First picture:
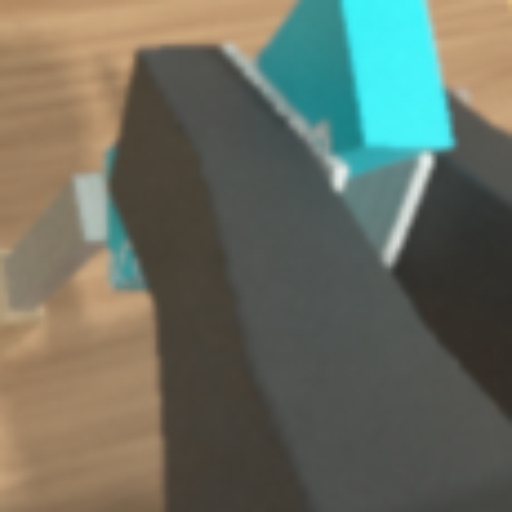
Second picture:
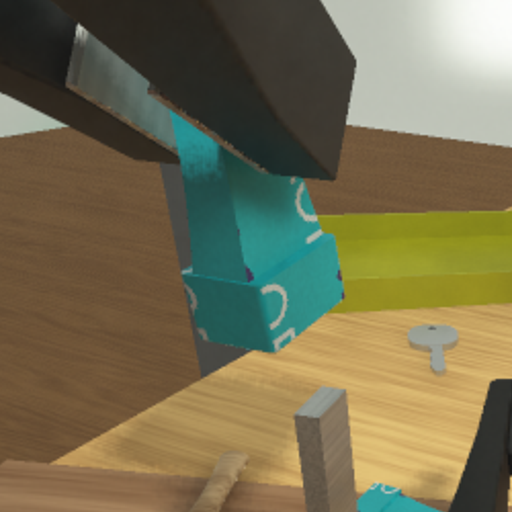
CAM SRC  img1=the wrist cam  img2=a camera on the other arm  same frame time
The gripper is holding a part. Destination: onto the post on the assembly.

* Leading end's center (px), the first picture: x=153, y=220
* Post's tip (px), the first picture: x=94, y=206
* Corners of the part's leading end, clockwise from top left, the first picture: x=103, y=148, x=194, y=152, x=203, y=292, x=108, y=292
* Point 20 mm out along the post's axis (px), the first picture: x=144, y=152
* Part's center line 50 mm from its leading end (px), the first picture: x=363, y=66
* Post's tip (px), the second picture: x=320, y=401
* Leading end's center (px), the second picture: x=276, y=317
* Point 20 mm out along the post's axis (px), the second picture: x=308, y=293
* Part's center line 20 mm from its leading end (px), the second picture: x=246, y=187
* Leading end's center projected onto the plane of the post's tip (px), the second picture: x=291, y=428
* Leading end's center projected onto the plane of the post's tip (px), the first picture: x=101, y=266
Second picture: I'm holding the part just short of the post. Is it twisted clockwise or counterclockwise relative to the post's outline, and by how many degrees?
Clockwise, 6.7 degrees.
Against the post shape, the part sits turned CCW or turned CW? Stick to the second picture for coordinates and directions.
CW
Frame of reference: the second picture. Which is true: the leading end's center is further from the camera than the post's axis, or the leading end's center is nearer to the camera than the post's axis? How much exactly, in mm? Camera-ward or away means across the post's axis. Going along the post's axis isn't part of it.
Nearer, 7.7 mm
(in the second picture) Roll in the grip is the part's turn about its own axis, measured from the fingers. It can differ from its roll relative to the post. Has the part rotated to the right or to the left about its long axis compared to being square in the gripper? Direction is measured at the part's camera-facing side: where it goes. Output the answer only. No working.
Left
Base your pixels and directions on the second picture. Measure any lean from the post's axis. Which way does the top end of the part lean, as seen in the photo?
Left
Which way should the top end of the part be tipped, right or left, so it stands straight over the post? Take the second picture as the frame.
It should be tipped right.
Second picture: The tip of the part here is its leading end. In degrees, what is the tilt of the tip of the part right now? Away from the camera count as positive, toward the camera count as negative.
+3.9°
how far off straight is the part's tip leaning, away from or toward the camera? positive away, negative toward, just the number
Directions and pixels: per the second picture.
+3.9°
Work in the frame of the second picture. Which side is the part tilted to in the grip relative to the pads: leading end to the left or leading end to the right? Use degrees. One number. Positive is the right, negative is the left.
1.6
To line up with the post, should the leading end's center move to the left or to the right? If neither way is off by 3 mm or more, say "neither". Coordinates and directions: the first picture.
neither
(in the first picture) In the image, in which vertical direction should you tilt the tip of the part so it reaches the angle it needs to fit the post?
Down
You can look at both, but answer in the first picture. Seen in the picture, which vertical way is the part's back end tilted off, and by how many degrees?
Down, 5.6°
